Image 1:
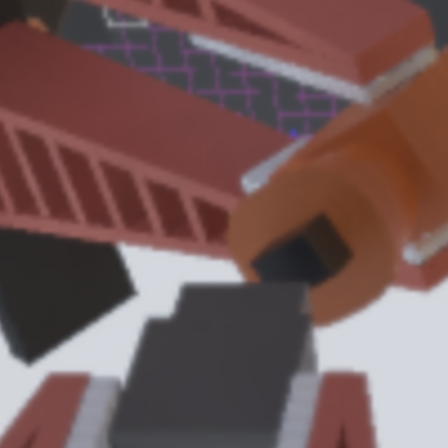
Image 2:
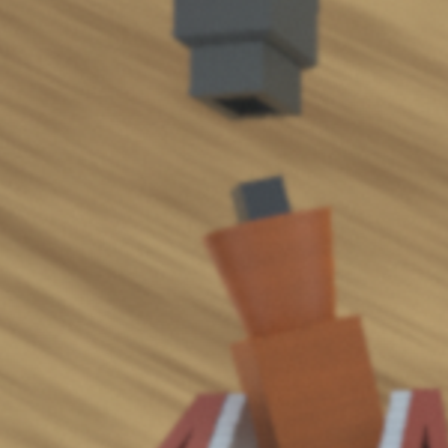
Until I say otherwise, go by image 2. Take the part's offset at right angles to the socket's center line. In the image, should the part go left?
Yes

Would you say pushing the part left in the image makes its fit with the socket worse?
No

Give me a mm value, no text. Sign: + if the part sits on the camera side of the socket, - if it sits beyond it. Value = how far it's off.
-2.0

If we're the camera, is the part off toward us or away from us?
away from us

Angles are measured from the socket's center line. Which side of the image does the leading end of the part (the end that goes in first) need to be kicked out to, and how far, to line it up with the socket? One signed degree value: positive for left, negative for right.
-14.8°

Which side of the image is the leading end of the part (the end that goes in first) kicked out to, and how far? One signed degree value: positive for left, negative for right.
14.8°

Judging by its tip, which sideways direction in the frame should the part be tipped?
Right

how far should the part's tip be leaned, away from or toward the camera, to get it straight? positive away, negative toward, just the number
+8.1°
